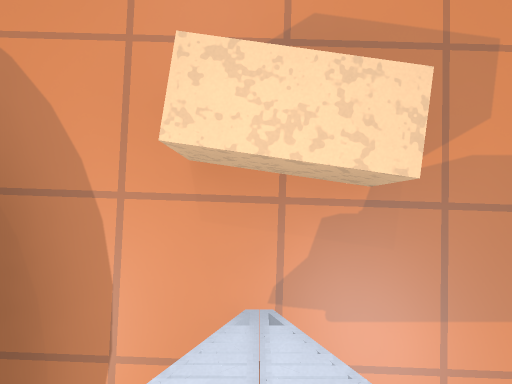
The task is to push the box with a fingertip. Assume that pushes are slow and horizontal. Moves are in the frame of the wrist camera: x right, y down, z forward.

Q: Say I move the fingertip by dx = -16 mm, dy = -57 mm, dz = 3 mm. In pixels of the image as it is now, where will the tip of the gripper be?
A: (209, 137)

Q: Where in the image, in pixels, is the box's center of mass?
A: (289, 121)

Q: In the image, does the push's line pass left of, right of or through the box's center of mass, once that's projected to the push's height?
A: Left of it

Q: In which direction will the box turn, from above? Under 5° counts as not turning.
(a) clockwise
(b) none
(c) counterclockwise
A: a
